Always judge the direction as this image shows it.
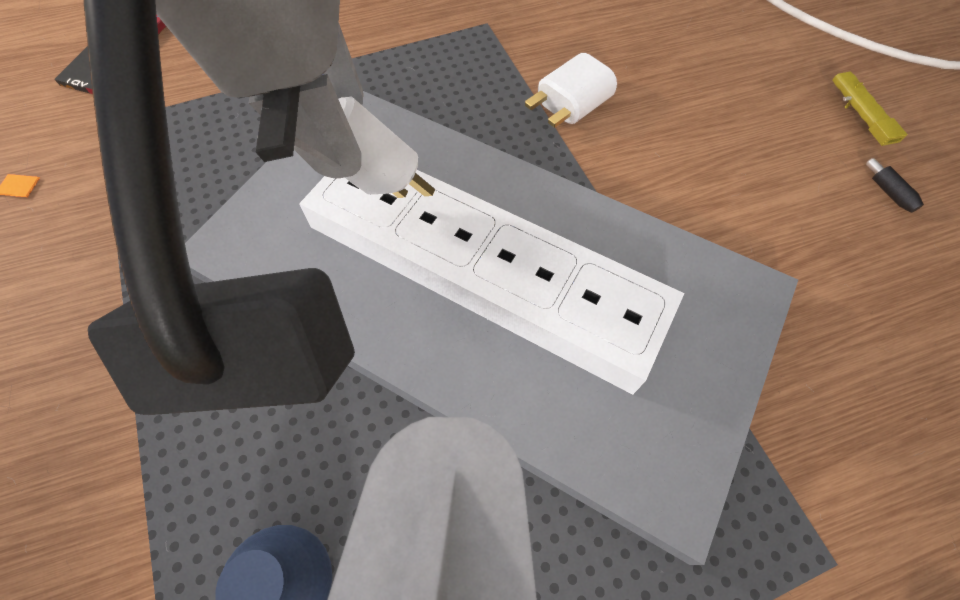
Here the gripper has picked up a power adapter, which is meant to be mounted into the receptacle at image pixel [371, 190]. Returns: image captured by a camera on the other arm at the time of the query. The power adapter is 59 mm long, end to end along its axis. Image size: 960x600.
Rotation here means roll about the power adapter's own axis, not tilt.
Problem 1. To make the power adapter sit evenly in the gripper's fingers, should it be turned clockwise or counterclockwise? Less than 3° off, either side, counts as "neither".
counterclockwise
